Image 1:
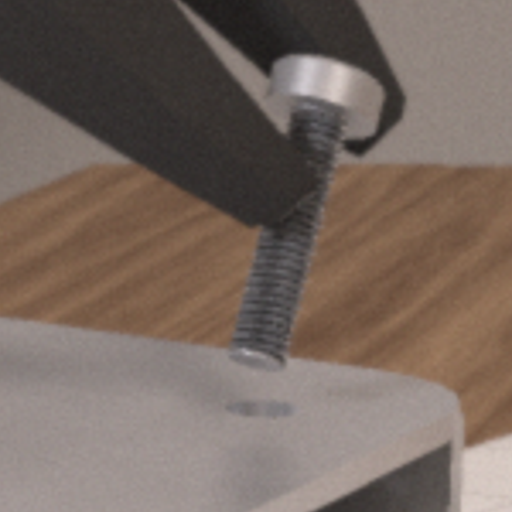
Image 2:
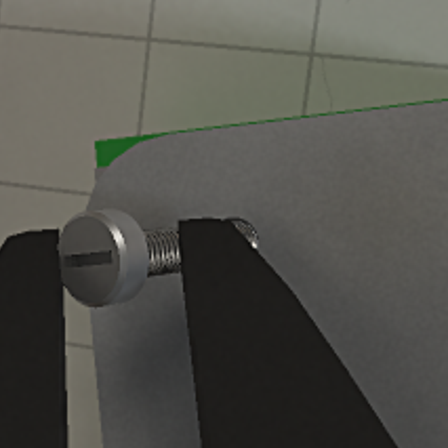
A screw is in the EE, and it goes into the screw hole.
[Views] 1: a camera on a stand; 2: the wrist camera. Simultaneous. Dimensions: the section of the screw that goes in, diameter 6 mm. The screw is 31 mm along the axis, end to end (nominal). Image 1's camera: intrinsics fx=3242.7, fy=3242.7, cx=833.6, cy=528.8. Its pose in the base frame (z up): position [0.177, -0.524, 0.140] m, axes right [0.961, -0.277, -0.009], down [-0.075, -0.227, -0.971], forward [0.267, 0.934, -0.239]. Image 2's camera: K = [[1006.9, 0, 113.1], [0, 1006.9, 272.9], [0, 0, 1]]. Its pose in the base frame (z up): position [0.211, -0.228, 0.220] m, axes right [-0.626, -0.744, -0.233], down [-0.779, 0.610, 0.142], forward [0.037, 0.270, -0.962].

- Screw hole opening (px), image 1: [263, 408]
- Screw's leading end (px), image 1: [255, 362]
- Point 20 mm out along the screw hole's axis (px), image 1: [268, 210]
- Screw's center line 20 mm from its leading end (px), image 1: [304, 173]
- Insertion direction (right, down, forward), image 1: [-0.07, 0.96, 0.26]
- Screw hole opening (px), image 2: [233, 241]
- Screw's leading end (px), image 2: [240, 242]
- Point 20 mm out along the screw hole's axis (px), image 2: [212, 246]
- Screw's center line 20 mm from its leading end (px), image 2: [146, 253]
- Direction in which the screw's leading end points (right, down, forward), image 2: [0.68, -0.09, 0.73]
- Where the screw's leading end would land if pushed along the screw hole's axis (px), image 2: [245, 241]
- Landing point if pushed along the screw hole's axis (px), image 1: [254, 412]

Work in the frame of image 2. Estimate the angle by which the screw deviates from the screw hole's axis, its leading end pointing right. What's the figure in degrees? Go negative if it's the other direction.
29

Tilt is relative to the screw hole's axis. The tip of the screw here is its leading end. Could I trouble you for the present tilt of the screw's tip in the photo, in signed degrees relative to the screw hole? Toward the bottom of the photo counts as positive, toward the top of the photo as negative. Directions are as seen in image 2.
-2°

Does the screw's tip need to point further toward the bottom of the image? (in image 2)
Yes

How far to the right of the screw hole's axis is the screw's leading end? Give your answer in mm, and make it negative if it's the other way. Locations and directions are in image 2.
2

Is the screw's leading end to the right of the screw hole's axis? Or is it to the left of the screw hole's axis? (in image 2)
Right

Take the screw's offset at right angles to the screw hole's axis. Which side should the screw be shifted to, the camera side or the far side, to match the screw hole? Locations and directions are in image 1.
The far side, 1 mm.

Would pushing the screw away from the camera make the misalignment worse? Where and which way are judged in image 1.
No
